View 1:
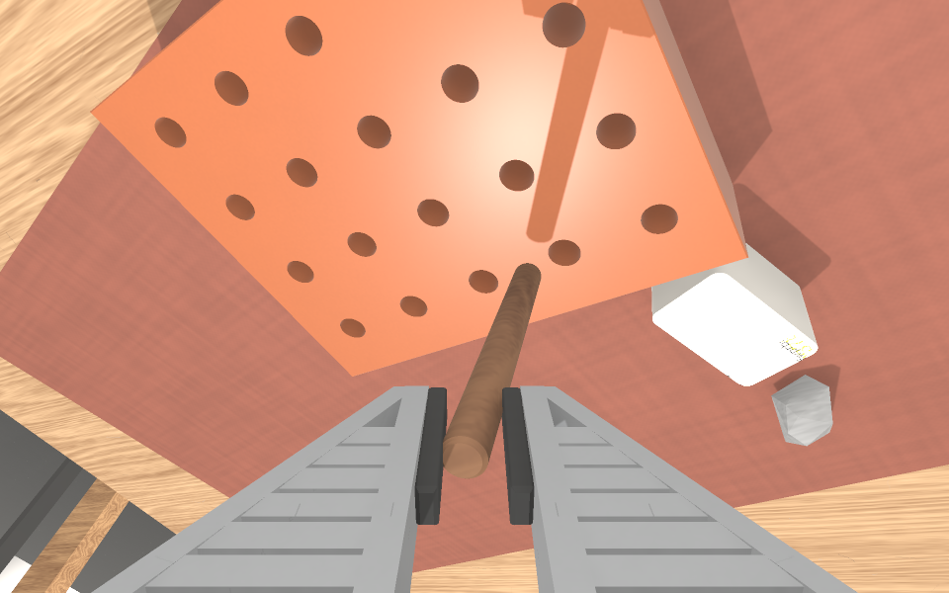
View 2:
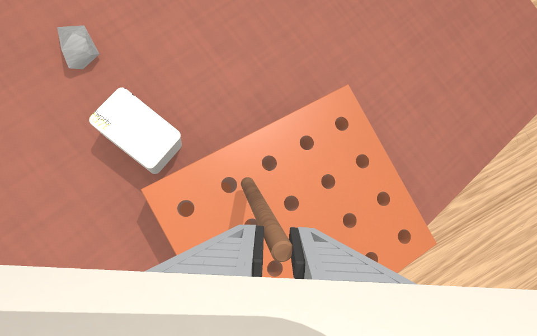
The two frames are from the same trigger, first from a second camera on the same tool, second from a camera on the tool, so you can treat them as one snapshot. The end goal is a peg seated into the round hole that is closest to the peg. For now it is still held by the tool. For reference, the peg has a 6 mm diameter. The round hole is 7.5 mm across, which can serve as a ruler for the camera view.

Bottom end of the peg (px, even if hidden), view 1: (527, 275)
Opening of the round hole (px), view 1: (564, 253)
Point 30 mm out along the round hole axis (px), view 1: (550, 347)
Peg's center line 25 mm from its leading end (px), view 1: (512, 319)
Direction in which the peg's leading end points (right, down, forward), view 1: [0.20, -0.35, 0.91]
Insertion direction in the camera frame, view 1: [0.20, -0.66, 0.73]
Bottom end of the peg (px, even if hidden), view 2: (247, 183)
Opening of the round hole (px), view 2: (229, 184)
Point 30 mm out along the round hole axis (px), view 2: (237, 178)
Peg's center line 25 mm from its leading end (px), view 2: (256, 200)
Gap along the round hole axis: 8.9 mm
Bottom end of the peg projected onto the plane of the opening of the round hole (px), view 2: (244, 185)
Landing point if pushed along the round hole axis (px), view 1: (533, 250)

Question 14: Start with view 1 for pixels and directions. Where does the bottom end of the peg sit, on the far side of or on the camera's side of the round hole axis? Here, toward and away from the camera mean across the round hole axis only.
Far side

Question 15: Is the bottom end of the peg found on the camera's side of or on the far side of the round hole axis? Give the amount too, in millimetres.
0.9 mm to the far side

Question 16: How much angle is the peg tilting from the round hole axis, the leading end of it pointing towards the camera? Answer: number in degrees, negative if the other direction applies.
-20
